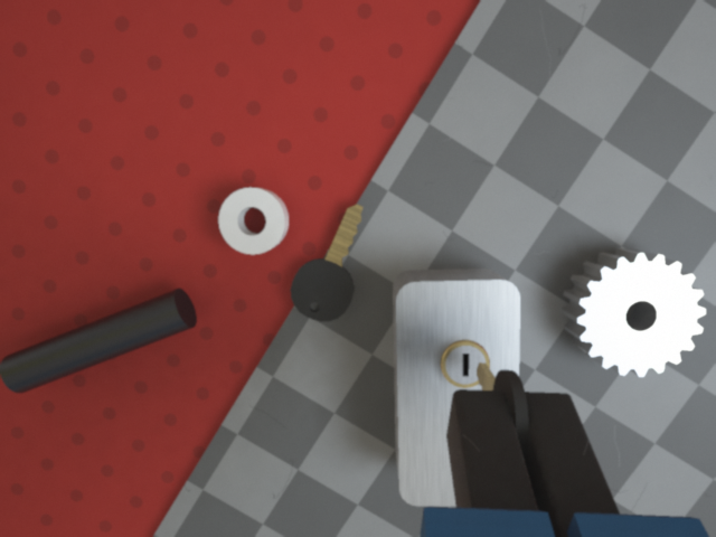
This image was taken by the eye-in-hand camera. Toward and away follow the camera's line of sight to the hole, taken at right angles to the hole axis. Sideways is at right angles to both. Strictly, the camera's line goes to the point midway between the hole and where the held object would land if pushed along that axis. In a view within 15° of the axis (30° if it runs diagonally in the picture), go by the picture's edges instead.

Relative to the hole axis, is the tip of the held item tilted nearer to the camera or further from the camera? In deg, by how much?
0°
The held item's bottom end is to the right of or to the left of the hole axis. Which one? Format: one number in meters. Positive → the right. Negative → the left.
0.0030
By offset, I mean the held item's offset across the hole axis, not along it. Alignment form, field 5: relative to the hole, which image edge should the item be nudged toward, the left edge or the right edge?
Left edge
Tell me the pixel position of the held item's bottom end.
(479, 371)
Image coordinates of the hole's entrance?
(465, 365)
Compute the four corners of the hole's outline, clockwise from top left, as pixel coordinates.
(462, 353), (469, 353), (468, 376), (462, 376)
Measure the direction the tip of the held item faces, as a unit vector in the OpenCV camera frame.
[0.02, -0.14, 0.99]
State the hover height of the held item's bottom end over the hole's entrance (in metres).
0.0083 m
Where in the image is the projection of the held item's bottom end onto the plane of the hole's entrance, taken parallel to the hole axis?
(474, 363)
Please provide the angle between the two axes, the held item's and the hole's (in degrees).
0°
